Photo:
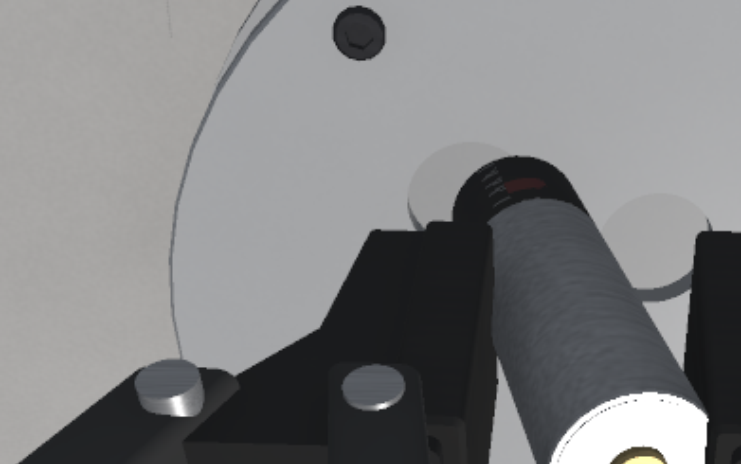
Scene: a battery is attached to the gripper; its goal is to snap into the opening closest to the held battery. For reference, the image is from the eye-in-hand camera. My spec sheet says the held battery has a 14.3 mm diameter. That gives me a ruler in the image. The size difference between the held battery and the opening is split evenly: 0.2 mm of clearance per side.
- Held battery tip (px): (515, 214)
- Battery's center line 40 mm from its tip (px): (603, 402)
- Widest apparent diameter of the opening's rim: 127 px
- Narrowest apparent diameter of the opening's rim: 116 px
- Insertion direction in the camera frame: [-0.17, -0.50, 0.85]
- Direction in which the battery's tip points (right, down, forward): [-0.28, -0.50, 0.82]
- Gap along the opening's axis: 7.3 mm
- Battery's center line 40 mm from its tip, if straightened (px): (554, 406)
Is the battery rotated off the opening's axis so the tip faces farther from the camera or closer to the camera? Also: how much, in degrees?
Closer, 1 deg
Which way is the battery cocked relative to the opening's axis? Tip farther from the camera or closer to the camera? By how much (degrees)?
Closer, 1 deg
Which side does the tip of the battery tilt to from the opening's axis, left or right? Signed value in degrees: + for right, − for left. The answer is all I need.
-6
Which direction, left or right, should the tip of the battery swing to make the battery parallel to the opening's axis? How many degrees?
Right, 6 deg
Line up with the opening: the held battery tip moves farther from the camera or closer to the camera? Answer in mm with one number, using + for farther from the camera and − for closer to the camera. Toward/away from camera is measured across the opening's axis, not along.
0.8
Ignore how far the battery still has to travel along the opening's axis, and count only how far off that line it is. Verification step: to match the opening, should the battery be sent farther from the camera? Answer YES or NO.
YES
